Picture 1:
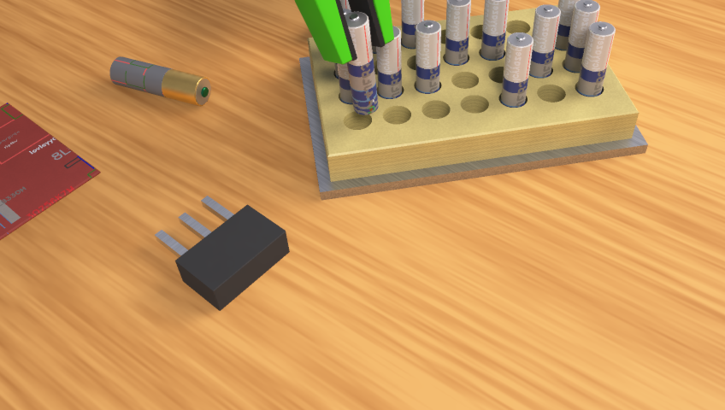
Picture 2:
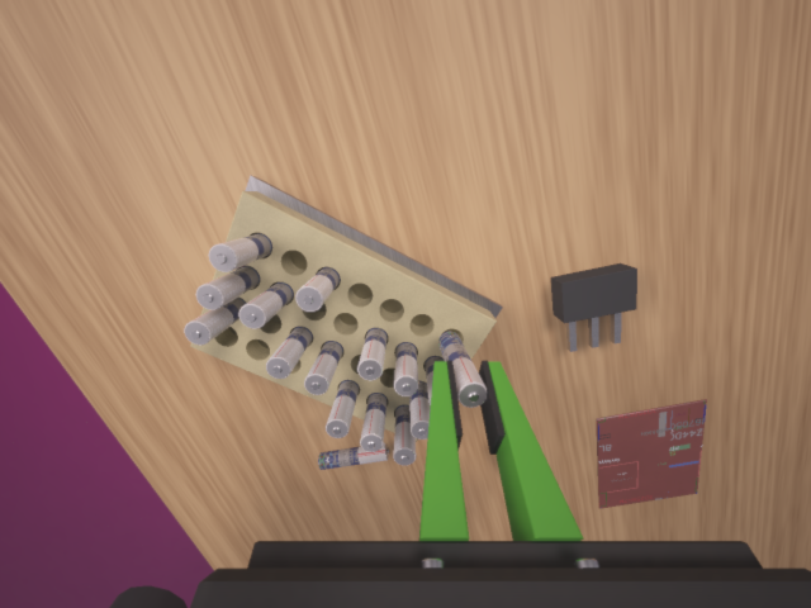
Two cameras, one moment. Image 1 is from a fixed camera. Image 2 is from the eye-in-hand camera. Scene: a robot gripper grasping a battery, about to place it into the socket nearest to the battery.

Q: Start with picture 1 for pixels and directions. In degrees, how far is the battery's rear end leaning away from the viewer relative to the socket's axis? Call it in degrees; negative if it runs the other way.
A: -2
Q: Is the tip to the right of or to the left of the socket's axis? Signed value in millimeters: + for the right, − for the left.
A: 3.9
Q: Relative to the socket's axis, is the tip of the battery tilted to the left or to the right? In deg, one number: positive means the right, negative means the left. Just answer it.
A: 3
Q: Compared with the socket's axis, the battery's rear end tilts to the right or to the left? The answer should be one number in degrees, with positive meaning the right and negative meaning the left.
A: -3
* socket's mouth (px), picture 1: [357, 120]
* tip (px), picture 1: [366, 106]
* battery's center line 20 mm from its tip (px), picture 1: [361, 69]
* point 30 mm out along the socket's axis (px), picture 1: [353, 63]
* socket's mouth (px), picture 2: [451, 339]
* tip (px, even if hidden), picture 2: [448, 341]
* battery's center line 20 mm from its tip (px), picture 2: [458, 361]
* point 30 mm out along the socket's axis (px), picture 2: [461, 370]
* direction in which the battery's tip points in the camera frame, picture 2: [-0.06, -0.32, 0.94]
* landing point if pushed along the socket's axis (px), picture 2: [446, 333]
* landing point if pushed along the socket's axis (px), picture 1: [367, 121]
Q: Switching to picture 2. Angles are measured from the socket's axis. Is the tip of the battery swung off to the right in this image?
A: No.
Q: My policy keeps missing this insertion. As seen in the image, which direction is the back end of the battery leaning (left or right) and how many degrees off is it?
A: Right, 3 degrees
